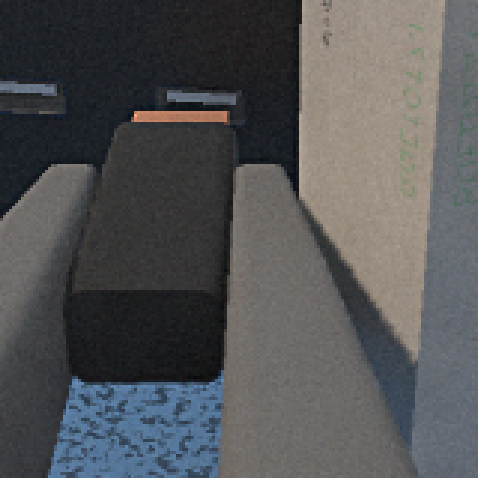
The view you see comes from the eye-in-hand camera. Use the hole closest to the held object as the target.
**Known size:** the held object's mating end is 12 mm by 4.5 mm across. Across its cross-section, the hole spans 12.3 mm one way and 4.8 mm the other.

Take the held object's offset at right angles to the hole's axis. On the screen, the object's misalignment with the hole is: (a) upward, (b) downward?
(a) upward

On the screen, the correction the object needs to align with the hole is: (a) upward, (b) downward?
(b) downward

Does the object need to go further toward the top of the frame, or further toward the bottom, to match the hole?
Further toward the bottom

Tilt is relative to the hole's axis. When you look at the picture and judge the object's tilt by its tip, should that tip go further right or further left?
The tip should go further right.
